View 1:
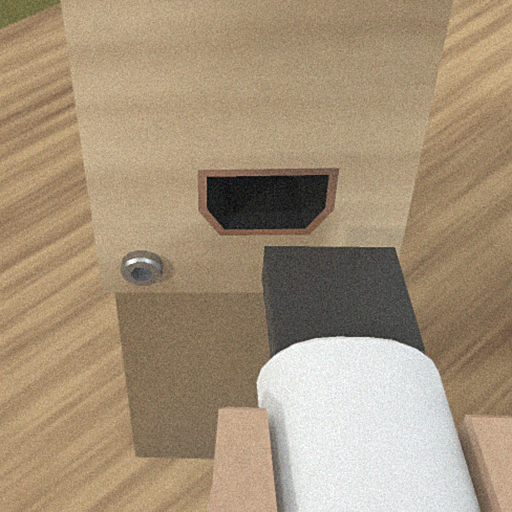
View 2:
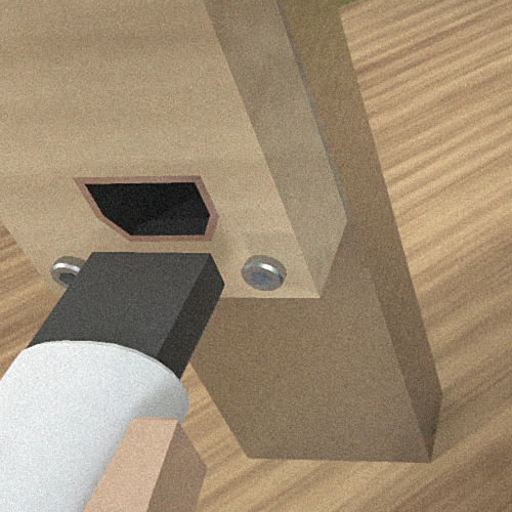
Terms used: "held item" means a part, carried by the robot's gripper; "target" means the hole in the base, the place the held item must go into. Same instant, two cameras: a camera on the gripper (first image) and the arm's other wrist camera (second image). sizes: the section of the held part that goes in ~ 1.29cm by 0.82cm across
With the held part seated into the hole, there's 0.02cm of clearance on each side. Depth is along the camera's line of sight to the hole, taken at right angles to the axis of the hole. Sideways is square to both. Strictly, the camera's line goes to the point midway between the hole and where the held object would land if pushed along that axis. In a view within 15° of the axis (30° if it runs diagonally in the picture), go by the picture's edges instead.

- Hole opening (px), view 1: (265, 203)
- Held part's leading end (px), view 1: (324, 271)
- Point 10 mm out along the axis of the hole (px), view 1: (274, 271)
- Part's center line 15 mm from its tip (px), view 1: (349, 401)
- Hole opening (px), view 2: (153, 209)
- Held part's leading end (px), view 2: (166, 276)
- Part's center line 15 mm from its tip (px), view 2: (93, 403)
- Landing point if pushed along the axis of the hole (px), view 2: (200, 216)
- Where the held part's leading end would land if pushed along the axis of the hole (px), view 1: (312, 210)

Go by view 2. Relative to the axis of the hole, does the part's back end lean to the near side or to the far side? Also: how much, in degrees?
0 deg

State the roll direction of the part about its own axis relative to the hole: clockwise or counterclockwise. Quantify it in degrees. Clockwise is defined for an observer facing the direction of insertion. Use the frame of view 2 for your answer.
1 deg clockwise

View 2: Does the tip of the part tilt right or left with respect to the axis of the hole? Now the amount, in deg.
0 deg
